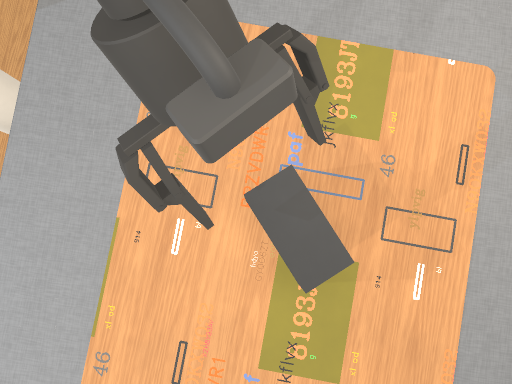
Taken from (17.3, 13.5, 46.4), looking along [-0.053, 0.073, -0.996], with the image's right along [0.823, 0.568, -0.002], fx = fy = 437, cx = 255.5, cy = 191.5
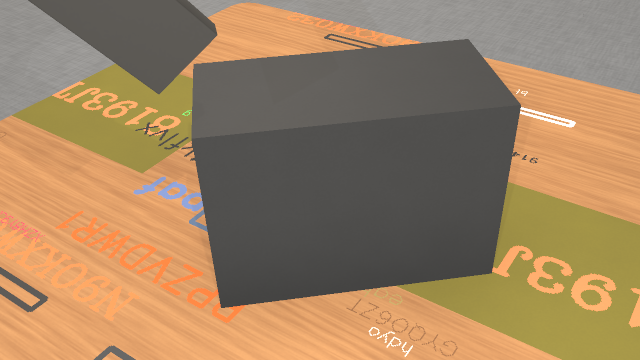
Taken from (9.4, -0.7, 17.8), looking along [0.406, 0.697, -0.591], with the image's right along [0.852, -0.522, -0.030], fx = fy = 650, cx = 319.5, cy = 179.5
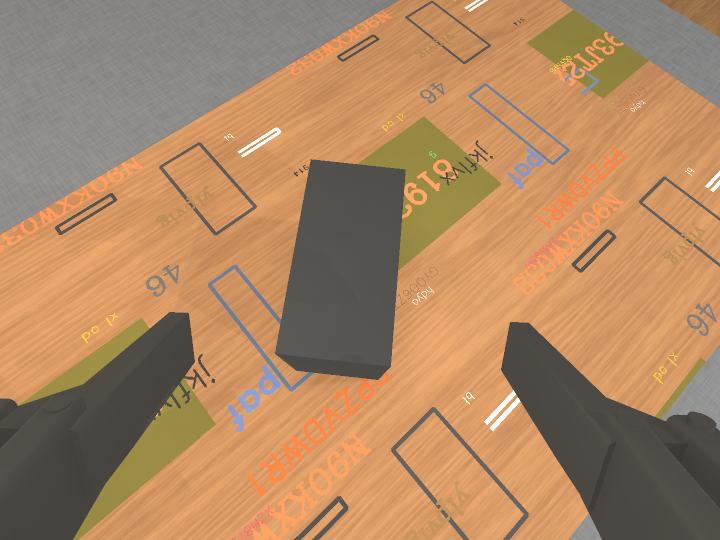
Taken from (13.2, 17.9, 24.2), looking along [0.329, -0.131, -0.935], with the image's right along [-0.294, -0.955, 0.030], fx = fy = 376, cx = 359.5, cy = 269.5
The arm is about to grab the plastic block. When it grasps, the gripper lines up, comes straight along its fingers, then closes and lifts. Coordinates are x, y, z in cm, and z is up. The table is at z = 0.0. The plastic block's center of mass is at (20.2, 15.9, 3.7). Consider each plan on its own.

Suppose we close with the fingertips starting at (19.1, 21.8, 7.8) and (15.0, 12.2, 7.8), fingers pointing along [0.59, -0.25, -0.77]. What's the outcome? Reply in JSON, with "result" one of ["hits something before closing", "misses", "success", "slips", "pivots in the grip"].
{"result": "success"}

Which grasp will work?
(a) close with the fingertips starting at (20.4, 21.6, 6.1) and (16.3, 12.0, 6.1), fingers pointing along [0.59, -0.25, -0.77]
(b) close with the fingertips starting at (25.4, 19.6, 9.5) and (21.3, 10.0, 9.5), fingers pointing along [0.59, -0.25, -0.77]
(a)

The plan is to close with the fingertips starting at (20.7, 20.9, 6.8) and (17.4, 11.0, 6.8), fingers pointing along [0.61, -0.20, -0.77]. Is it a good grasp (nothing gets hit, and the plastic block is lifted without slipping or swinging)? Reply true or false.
true

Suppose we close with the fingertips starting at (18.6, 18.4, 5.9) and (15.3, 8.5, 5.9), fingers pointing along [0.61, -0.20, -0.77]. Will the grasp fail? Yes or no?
Yes

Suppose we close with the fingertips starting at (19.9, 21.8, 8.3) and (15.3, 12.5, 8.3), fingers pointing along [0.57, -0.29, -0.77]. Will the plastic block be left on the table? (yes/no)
yes

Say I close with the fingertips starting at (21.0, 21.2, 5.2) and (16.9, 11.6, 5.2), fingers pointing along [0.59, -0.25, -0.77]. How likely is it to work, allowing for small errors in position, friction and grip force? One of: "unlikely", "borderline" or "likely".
likely

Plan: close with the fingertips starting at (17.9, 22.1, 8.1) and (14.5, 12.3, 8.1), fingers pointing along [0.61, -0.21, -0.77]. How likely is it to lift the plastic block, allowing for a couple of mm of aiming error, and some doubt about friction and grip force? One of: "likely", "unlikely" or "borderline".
borderline
